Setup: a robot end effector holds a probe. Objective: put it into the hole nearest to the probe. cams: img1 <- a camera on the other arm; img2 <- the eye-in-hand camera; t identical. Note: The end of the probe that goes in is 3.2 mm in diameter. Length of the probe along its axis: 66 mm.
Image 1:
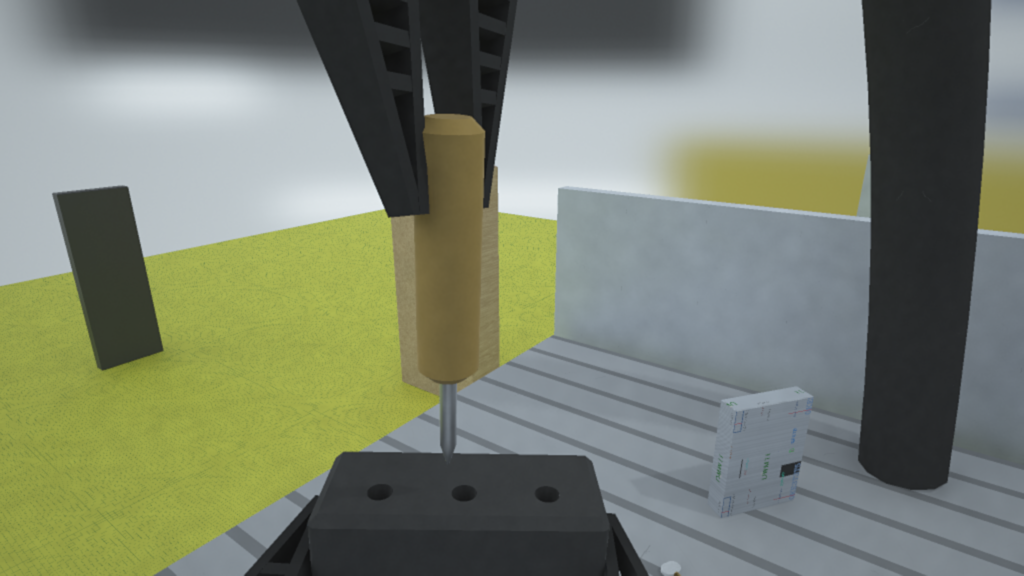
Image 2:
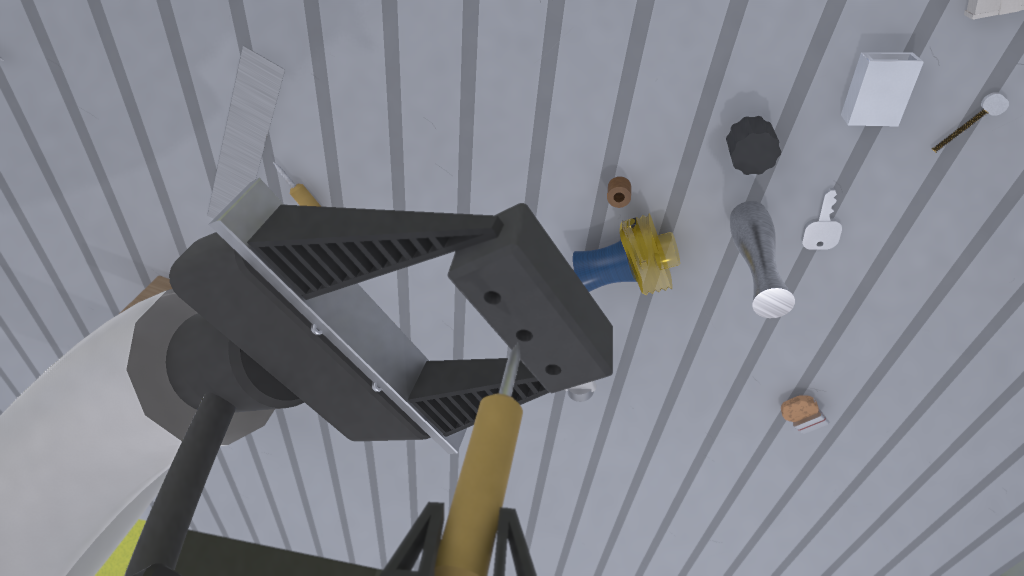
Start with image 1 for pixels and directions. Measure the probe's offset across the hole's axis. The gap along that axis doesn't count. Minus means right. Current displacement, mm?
3 mm
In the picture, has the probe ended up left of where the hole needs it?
Yes
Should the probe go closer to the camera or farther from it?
Closer
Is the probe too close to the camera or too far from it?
Too far
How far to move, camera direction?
1 mm toward the camera.
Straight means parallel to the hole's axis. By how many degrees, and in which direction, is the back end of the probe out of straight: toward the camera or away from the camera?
4°, toward the camera
